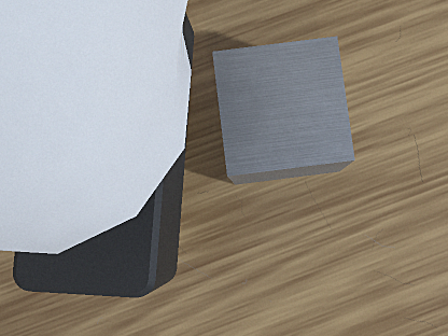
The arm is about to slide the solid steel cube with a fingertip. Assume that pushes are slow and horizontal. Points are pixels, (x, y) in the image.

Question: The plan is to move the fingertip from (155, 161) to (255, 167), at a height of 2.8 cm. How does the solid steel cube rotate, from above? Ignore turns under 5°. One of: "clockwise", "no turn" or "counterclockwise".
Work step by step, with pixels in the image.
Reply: In the image, it goes mostly right.
The center of mass is at (281, 117).
The push's line passes below the center of mass.
Pushing right, below the center of mass, turns it counterclockwise.
Answer: counterclockwise
